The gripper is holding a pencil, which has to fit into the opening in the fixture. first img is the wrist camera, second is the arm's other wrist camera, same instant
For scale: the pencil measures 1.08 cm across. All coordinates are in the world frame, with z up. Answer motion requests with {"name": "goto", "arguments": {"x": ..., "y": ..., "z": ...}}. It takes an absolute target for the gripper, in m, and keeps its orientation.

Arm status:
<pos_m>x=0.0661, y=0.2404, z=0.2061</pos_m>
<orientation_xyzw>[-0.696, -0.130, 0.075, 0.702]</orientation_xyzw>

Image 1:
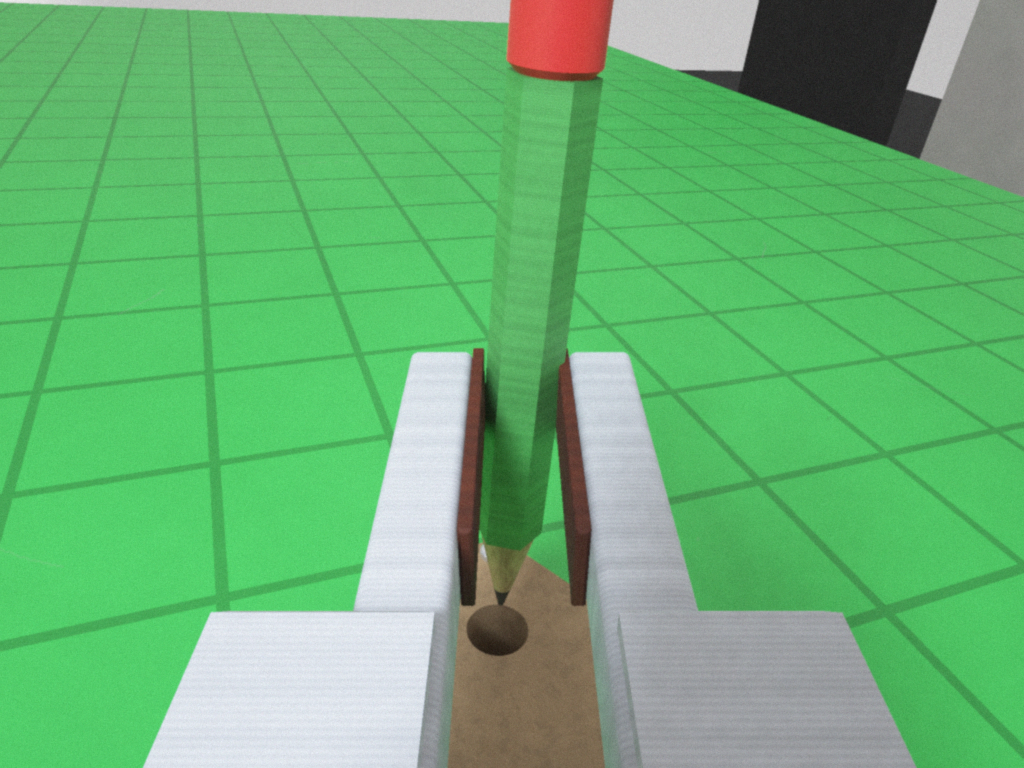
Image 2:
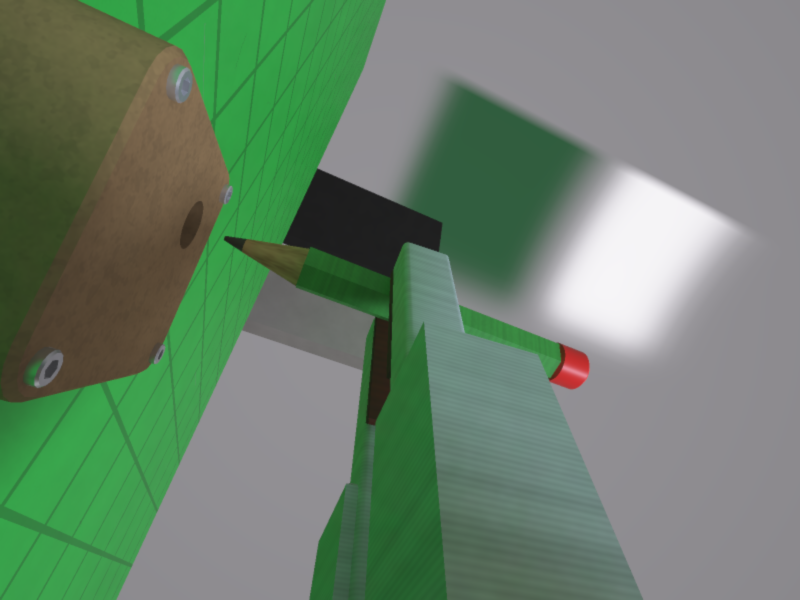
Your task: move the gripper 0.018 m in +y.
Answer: {"name": "goto", "arguments": {"x": 0.0661, "y": 0.2584, "z": 0.2061}}
